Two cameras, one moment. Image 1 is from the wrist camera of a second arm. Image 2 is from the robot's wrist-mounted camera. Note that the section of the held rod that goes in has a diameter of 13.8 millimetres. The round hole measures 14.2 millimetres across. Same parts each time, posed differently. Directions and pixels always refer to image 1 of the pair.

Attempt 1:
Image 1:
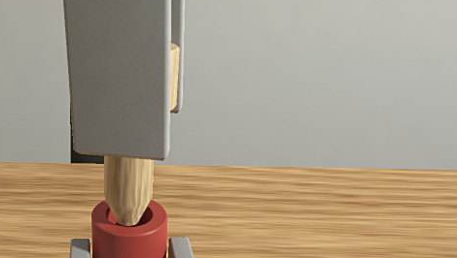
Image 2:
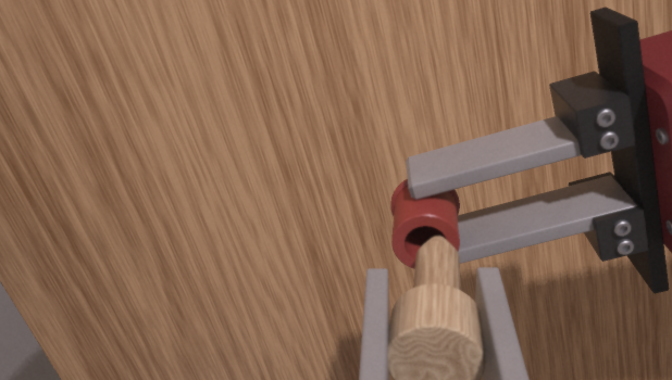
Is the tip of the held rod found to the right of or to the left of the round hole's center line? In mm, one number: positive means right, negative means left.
-1

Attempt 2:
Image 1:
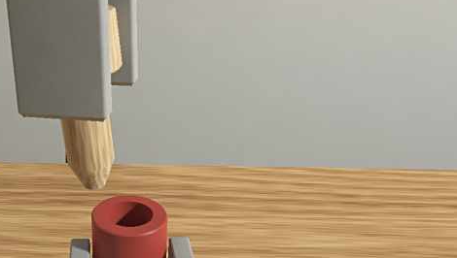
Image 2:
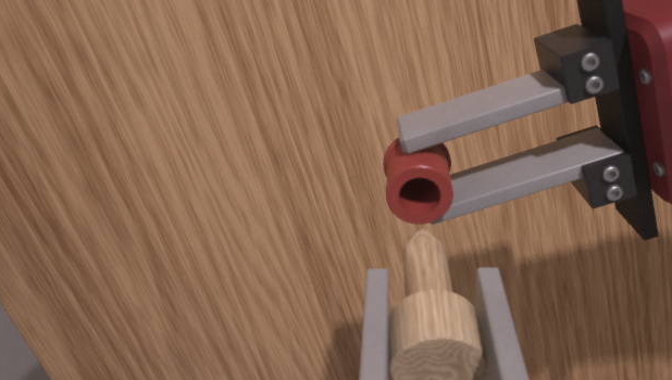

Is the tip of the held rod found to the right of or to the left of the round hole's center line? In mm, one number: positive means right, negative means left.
-10

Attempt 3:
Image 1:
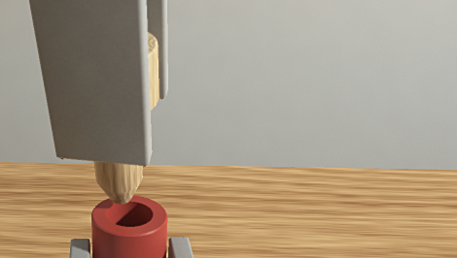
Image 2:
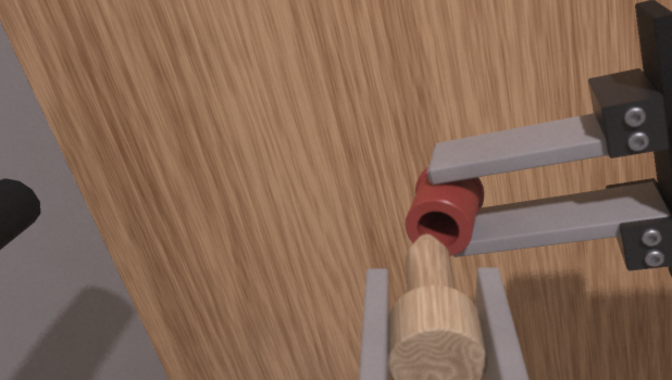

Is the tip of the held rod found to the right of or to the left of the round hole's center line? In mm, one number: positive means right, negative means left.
-2
